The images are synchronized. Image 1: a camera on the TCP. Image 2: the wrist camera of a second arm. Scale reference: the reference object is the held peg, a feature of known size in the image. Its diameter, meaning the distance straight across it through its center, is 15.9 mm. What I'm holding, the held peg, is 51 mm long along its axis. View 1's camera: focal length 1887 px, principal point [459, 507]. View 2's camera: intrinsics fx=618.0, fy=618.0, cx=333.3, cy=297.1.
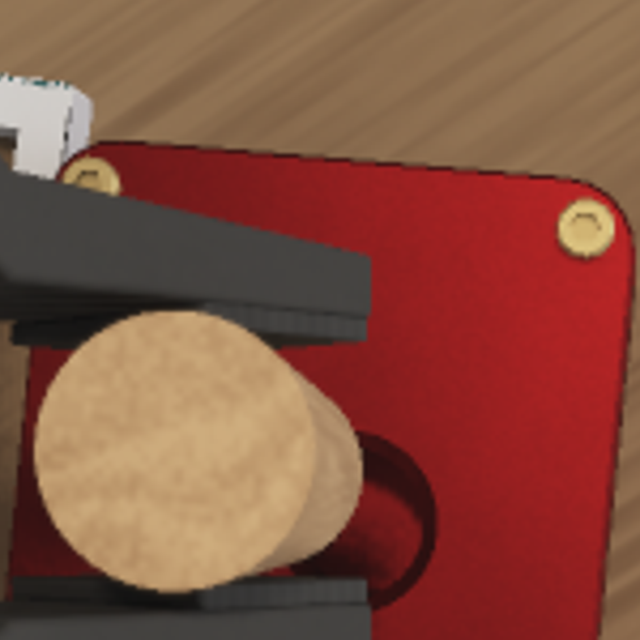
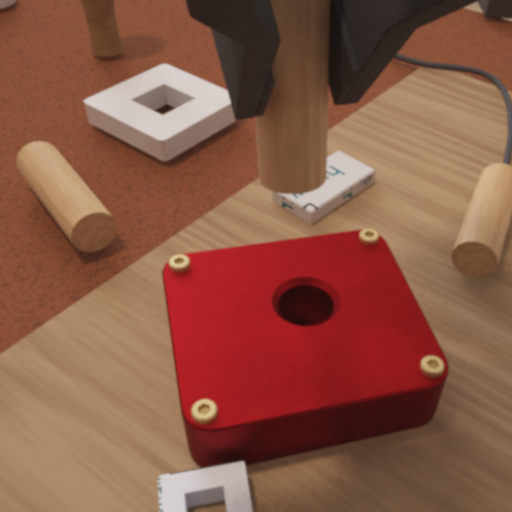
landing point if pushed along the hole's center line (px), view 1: [350, 479]
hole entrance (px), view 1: [345, 522]
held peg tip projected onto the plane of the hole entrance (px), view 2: [290, 303]
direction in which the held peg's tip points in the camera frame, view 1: [0.00, 0.00, 1.00]
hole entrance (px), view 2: [306, 300]
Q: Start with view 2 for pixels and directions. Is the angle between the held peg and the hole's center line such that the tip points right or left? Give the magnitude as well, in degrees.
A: 2° right
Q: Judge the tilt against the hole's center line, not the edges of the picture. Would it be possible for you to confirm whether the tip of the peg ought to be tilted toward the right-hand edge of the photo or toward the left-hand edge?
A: It ought to be tilted toward the left-hand edge.
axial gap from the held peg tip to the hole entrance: 0.044 m
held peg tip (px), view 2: [292, 176]
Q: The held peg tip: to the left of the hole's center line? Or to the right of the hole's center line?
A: left
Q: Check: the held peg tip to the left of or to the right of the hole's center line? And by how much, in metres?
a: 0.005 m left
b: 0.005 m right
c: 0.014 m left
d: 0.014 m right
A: a
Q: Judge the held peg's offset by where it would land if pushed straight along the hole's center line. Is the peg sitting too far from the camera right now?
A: No
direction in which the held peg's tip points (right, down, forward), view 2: [-0.02, 0.76, 0.65]
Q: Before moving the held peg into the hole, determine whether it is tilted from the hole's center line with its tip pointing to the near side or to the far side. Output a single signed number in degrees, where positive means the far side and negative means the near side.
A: -5
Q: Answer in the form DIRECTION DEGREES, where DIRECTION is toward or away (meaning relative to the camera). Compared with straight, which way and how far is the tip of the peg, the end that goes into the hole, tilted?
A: toward 5
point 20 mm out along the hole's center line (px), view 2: [308, 248]
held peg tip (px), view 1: [267, 471]
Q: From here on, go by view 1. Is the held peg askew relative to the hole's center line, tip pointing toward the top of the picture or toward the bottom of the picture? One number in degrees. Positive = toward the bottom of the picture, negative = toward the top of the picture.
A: 0
